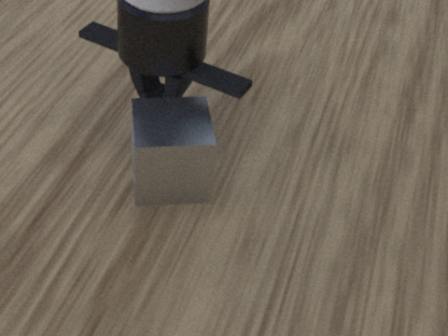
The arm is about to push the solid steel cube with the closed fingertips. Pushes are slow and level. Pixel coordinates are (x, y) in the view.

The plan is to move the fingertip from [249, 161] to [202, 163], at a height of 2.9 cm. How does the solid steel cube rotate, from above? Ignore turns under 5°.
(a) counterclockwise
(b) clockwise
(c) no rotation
b
